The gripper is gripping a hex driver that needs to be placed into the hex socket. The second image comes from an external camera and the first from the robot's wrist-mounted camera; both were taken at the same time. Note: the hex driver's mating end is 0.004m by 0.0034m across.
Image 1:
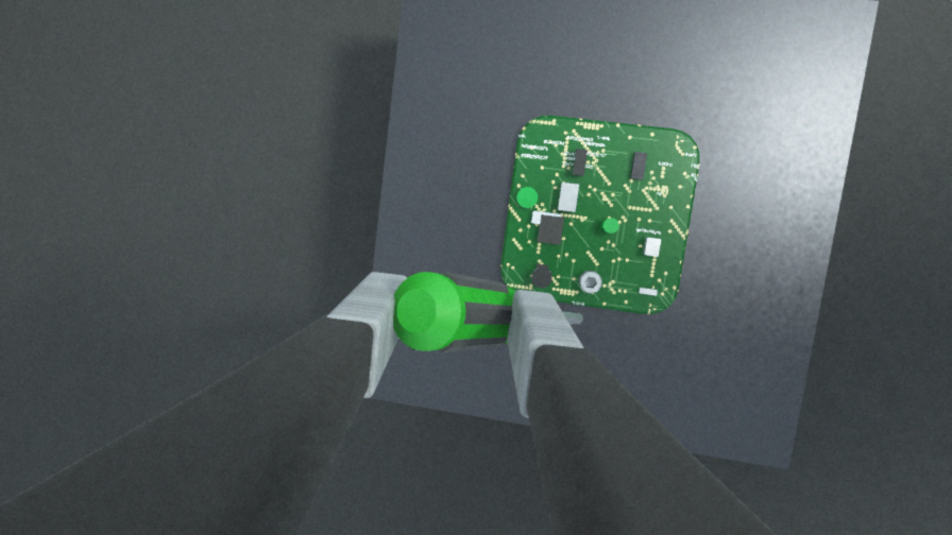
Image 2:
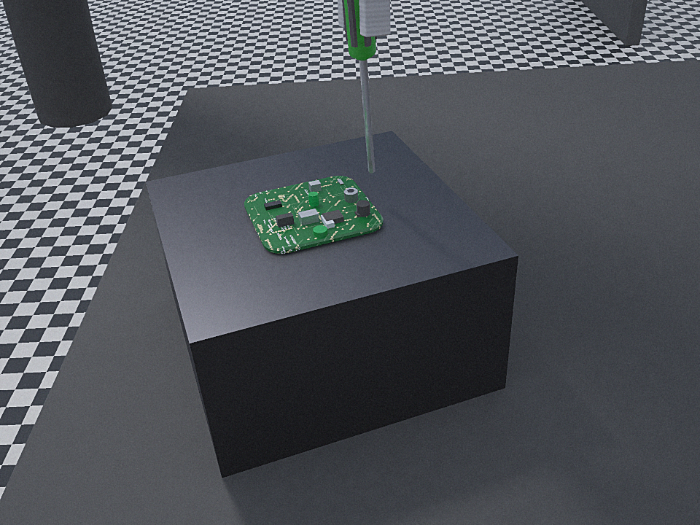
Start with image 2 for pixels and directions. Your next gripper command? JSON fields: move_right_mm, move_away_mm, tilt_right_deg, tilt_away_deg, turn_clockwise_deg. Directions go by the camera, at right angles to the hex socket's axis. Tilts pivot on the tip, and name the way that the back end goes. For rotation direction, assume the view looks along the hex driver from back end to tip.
{"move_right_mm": -12.5, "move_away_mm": -0.8, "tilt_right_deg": 2, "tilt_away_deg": 18, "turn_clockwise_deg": 0}
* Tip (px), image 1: (578, 318)
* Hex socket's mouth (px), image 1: (590, 282)
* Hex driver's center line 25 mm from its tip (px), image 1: (560, 317)
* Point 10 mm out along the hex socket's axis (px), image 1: (592, 285)
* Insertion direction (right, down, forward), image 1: [0.13, -0.09, 0.99]
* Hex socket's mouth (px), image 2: (350, 190)
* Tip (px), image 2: (371, 171)
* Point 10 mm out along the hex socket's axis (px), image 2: (349, 175)
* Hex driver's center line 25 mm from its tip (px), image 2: (369, 138)
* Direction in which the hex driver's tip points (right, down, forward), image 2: [0.08, 0.60, 0.80]
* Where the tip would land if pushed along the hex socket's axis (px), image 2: (372, 188)
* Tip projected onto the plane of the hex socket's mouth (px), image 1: (576, 313)
